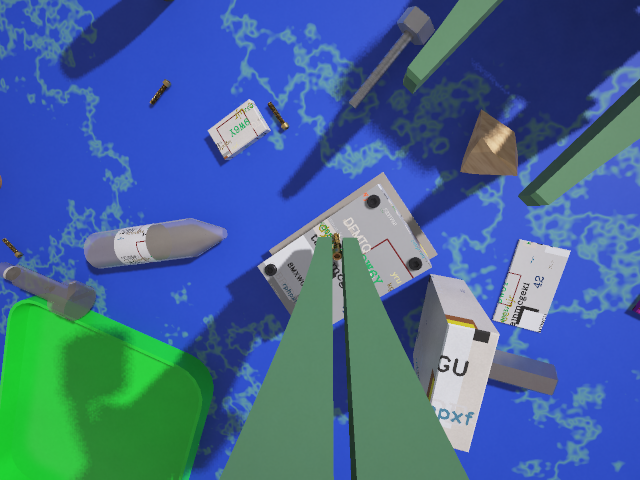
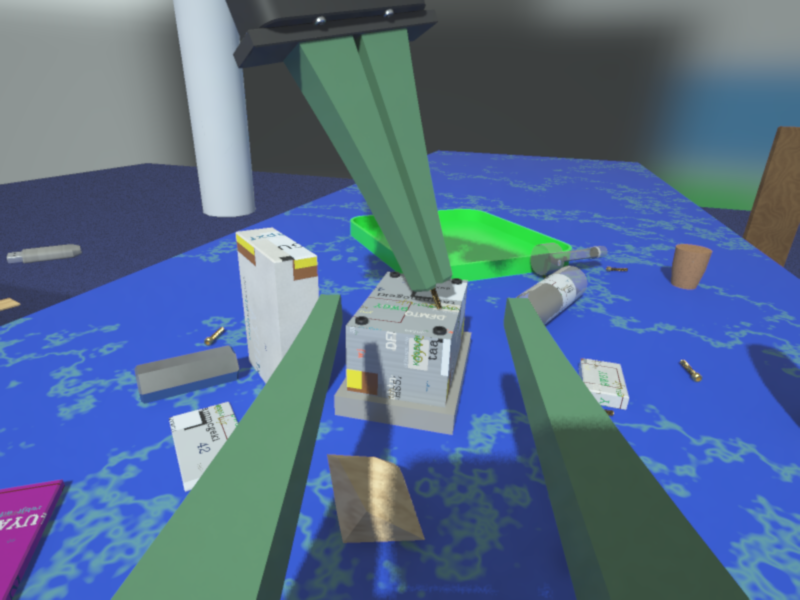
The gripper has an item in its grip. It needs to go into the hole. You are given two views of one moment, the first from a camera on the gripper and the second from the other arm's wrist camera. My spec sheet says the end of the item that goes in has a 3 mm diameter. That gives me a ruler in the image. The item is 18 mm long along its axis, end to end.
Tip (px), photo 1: (336, 235)
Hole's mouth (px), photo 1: (336, 246)
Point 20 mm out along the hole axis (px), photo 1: (329, 255)
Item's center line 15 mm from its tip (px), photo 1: (336, 252)
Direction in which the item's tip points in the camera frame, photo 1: [0.03, -0.52, 0.85]
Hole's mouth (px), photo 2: (430, 305)
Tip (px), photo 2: (439, 308)
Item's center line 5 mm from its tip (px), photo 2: (436, 298)
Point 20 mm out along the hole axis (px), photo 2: (433, 266)
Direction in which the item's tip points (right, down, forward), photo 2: [0.34, 0.91, 0.22]
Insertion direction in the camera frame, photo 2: [-0.03, 0.92, 0.39]
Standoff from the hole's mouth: 0.7 mm
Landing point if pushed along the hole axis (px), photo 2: (439, 309)
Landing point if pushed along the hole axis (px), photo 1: (336, 234)
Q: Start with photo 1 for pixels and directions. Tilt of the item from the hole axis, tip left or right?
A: Left
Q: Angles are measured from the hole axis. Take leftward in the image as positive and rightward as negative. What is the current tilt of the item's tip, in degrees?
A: 9.7°
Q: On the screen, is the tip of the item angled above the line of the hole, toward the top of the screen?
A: Yes
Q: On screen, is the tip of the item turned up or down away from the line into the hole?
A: up
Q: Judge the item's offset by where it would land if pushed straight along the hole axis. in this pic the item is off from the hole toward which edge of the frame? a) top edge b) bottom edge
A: a
